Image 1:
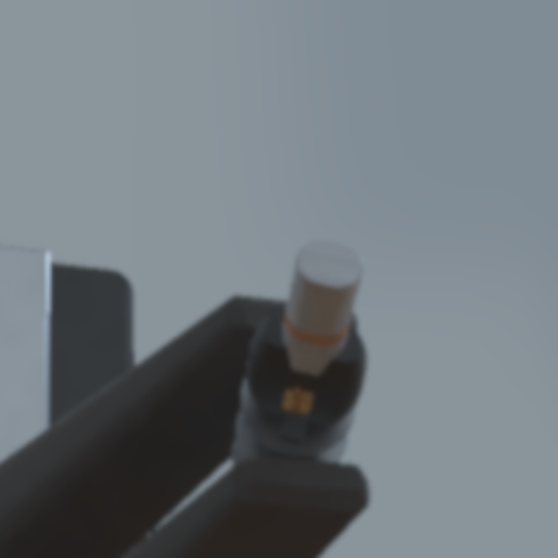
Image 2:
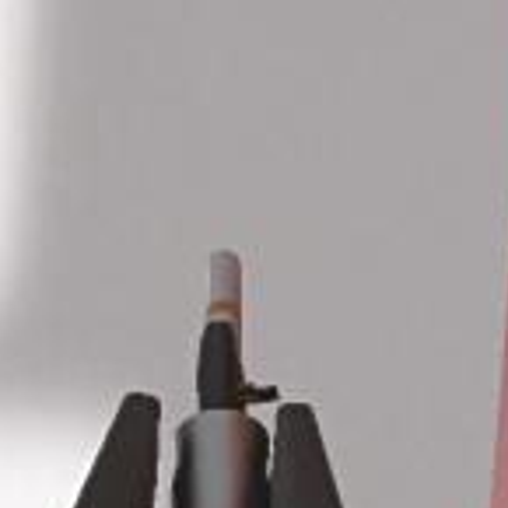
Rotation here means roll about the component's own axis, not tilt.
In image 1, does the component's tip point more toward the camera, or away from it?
Toward
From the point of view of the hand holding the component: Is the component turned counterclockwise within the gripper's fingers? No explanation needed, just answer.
Yes
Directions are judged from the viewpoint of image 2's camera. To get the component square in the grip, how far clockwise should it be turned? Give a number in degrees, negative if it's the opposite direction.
+15
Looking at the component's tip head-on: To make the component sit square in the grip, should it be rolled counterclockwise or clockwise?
Counterclockwise
